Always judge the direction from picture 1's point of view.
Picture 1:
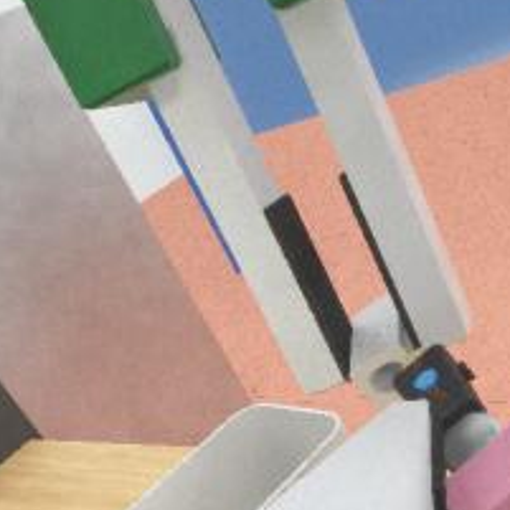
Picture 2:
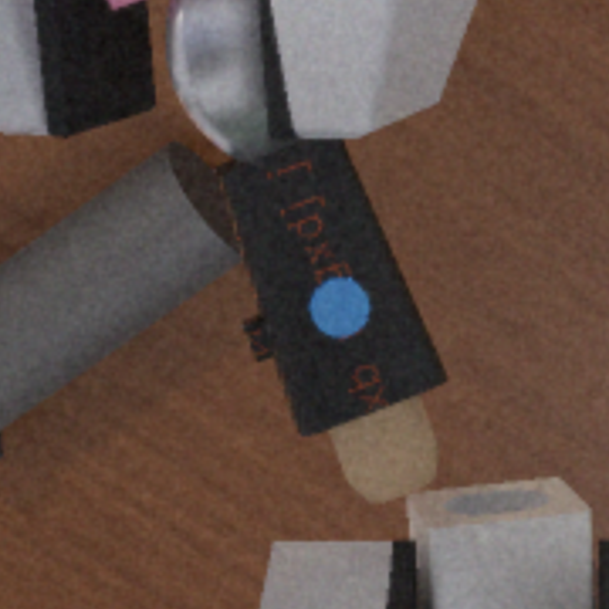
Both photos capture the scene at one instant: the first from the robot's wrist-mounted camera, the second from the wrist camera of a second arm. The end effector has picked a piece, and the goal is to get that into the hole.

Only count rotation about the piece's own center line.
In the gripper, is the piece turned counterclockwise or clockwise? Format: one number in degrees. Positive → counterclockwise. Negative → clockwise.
33
